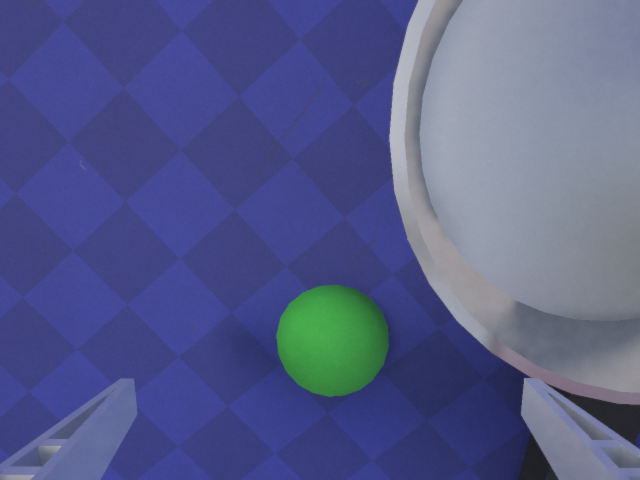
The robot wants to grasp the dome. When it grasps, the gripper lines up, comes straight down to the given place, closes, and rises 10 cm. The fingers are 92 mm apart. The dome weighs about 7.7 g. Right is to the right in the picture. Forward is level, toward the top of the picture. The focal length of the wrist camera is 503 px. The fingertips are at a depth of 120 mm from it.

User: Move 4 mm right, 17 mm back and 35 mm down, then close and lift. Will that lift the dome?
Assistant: No

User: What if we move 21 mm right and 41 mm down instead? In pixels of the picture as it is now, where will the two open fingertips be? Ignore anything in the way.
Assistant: (248, 328) and (539, 328)
